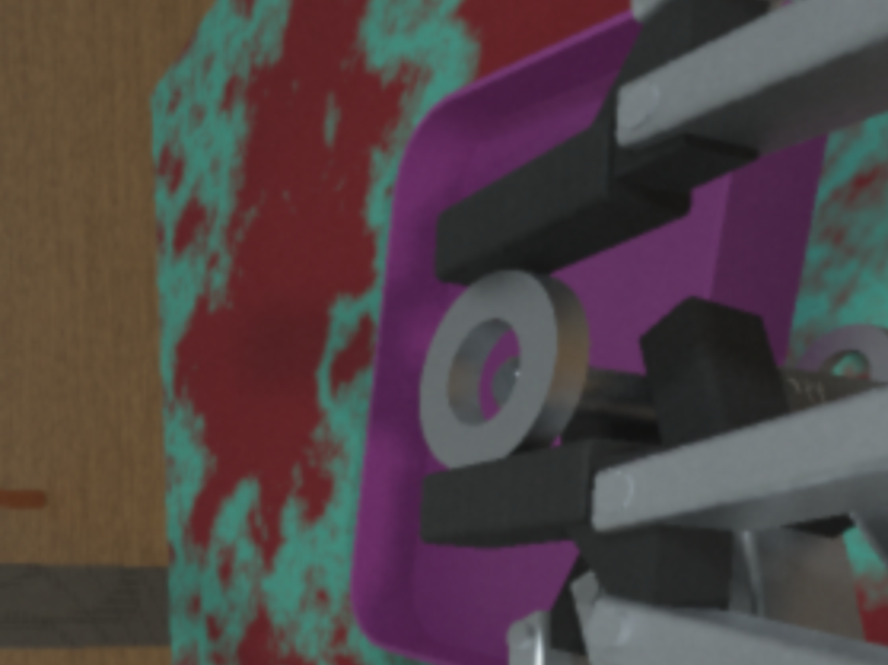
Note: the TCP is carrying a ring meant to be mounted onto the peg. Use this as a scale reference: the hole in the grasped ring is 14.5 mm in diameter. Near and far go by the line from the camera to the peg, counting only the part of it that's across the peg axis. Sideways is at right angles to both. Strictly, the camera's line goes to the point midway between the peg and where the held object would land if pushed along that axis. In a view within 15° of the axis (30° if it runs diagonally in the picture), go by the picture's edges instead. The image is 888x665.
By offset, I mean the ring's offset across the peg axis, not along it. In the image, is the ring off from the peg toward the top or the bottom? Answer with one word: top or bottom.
top
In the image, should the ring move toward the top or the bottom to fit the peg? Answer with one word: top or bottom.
bottom
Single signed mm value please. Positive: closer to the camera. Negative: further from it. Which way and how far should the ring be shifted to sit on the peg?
-4
